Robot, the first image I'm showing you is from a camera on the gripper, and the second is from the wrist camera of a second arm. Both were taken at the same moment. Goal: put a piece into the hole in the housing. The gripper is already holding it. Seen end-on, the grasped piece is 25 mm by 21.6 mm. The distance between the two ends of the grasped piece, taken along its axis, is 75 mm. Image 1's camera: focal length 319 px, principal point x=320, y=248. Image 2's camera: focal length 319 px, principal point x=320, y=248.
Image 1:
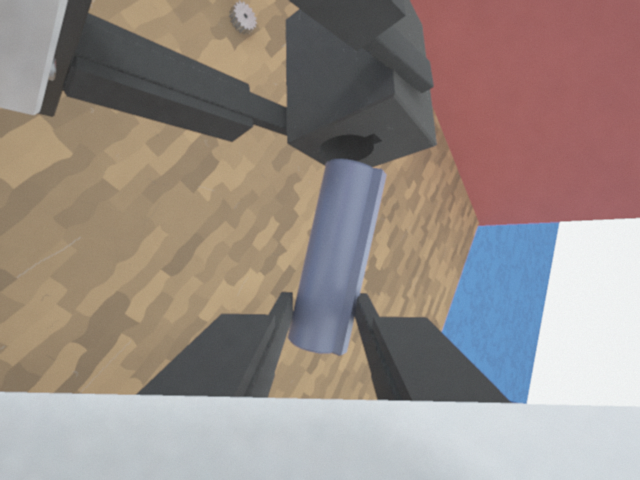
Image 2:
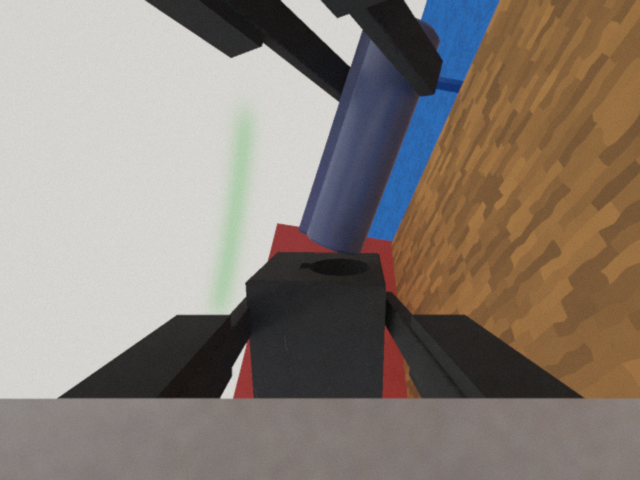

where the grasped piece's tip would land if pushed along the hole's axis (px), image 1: x=350, y=148
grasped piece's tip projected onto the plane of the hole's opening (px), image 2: x=333, y=266
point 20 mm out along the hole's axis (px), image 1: x=348, y=194

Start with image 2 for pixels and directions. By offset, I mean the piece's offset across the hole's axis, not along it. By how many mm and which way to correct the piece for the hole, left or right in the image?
2 mm right

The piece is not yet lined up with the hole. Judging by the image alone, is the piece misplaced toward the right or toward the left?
Toward the left
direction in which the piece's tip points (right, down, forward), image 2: [-0.32, 0.92, 0.23]
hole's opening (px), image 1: x=346, y=150
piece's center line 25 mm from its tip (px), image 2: x=355, y=180
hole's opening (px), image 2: x=339, y=266
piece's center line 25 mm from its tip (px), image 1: x=338, y=226
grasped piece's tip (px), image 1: x=351, y=167
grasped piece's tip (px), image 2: x=333, y=244
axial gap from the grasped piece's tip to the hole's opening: 9 mm

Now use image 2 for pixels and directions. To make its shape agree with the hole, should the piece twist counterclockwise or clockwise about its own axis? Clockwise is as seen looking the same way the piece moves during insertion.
counterclockwise

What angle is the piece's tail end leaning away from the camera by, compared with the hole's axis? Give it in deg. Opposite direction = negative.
0.0
